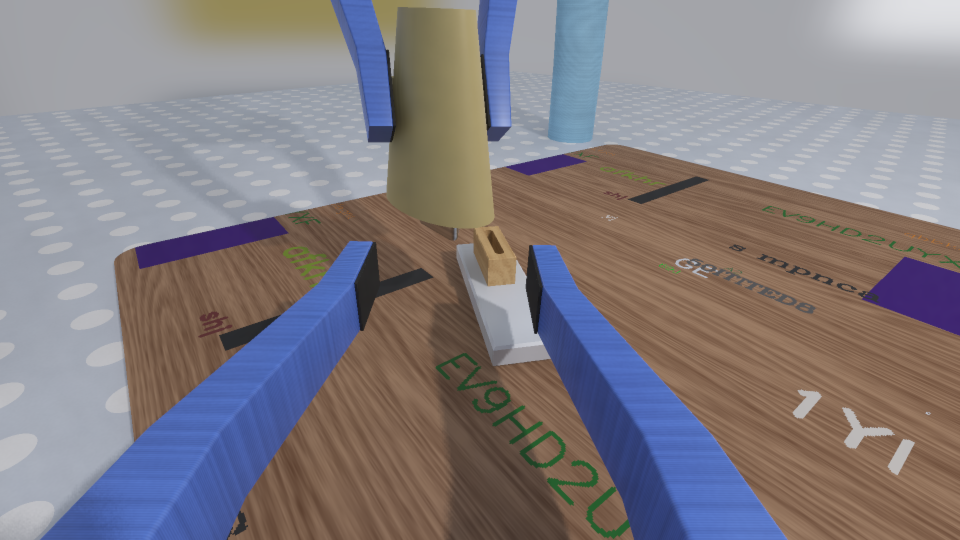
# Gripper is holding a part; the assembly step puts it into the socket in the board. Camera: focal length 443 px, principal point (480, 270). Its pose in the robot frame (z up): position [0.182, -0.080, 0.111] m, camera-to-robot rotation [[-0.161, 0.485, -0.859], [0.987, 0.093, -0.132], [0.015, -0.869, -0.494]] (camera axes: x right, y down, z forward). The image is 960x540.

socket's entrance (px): (493, 241)
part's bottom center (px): (438, 230)
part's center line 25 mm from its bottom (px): (437, 172)
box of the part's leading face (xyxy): [419, 220, 458, 241]
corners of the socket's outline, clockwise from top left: (483, 230), (492, 229), (505, 253), (495, 254)
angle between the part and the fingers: 33 deg
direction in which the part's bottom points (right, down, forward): [-0.04, 0.87, 0.50]
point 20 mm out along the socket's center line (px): (495, 199)
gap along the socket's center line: 10.3 mm
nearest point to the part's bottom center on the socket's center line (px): (494, 220)
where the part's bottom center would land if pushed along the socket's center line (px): (438, 252)

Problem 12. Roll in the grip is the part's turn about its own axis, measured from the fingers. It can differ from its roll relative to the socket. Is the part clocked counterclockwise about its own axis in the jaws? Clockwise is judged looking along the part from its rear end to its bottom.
yes

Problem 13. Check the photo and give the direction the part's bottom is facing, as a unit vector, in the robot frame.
[0.00, -0.02, -1.00]

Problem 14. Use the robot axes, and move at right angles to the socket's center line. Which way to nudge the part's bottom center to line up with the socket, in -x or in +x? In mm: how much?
15.1 mm -x

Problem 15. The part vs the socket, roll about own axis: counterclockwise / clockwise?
counterclockwise

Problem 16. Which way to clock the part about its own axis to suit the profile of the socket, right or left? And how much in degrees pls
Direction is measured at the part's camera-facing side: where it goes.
29 deg left

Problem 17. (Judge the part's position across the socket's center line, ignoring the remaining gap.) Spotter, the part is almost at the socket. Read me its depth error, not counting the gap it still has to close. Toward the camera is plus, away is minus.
+10.8 mm

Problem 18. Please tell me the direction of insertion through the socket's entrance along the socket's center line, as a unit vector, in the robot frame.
[0.00, 0.00, -1.00]

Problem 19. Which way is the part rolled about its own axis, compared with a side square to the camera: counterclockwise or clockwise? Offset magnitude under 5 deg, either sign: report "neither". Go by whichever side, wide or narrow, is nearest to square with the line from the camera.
counterclockwise

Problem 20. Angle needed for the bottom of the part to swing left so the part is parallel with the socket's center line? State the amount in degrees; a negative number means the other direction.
-1
